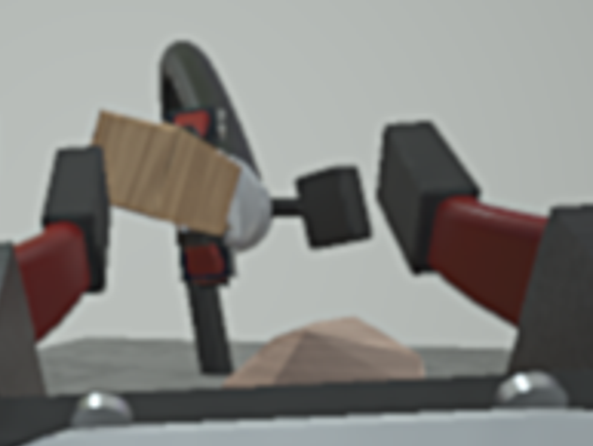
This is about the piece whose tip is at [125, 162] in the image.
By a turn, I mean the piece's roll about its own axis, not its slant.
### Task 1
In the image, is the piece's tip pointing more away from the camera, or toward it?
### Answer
Toward

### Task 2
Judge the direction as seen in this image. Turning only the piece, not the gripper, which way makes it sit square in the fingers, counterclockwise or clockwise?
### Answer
Counterclockwise
